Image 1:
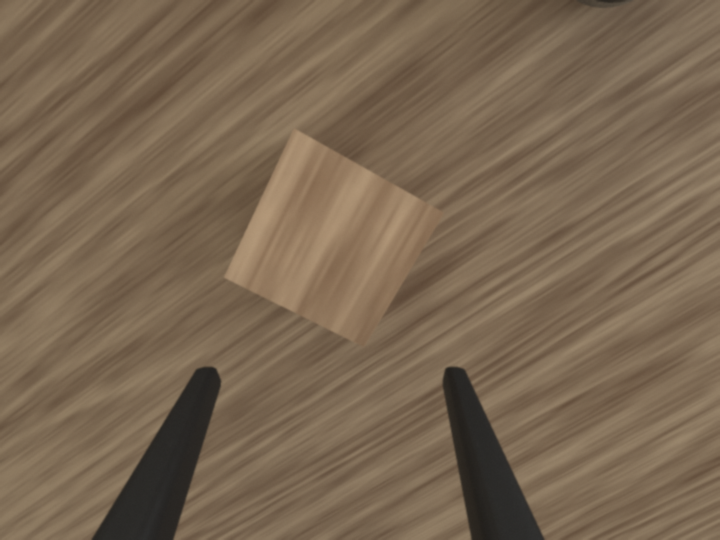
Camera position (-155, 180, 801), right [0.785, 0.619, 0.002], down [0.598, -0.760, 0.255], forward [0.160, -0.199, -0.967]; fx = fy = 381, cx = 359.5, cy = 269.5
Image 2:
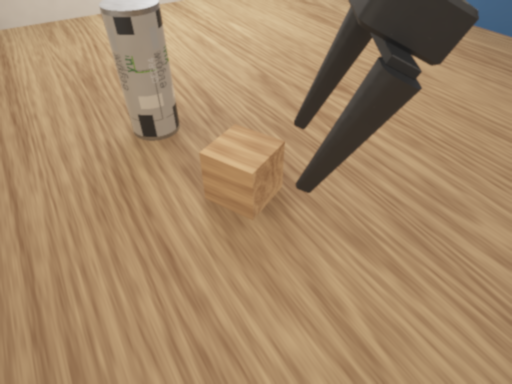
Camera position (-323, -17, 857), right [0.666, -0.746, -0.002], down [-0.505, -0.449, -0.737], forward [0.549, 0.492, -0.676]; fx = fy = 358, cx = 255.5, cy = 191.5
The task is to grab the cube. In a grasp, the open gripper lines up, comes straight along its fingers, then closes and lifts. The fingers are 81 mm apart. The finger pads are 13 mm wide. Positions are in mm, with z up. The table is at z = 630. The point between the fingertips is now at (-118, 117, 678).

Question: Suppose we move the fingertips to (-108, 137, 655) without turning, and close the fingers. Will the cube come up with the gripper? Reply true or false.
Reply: false

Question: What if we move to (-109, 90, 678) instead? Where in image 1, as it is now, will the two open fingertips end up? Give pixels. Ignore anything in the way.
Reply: (201, 438) and (414, 438)

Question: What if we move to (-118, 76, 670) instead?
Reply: (170, 436) and (372, 436)

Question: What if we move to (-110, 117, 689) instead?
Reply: (227, 405) and (468, 405)

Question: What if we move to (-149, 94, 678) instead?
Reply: (113, 372) and (338, 372)

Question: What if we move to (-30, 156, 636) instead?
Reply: (448, 375) and (616, 374)

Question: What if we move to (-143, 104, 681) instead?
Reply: (133, 368) and (366, 368)

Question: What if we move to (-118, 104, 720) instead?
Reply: (132, 497) and (444, 496)
